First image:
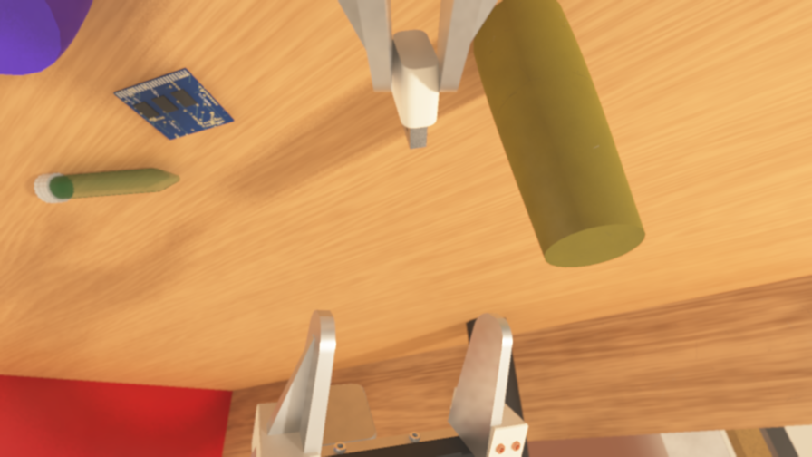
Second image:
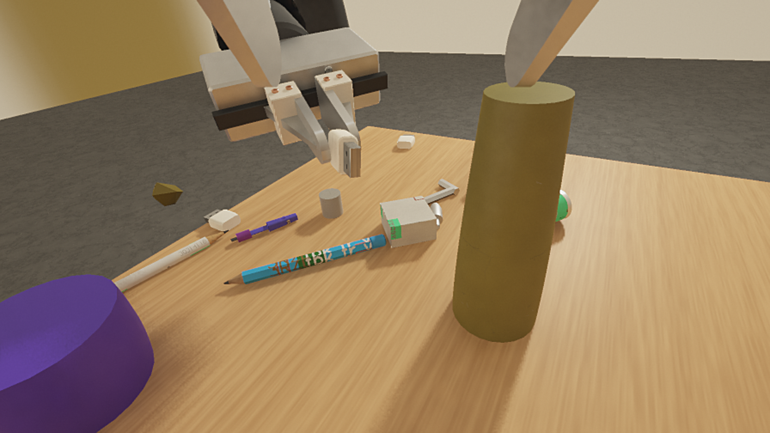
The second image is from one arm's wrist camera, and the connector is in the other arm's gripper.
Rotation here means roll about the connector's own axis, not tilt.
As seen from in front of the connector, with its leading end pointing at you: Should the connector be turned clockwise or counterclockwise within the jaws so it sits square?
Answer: counterclockwise
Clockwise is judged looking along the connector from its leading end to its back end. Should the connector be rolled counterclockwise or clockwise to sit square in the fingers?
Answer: counterclockwise
